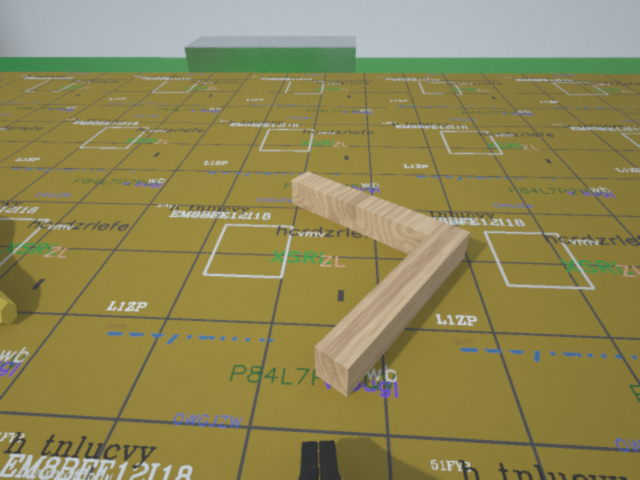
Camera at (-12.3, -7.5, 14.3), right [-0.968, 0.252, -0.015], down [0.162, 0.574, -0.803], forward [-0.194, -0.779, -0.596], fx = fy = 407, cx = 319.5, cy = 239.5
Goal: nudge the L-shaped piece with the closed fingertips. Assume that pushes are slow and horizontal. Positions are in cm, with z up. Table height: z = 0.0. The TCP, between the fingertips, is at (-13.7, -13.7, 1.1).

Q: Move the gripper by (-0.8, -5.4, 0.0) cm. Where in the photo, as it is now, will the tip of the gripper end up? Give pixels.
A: (304, 323)

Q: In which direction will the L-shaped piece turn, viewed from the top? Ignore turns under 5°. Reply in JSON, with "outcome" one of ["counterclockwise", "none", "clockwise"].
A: {"outcome": "clockwise"}

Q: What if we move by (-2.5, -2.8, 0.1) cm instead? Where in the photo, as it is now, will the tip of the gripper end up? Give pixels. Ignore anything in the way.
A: (362, 363)

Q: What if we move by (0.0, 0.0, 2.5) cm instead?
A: (317, 410)
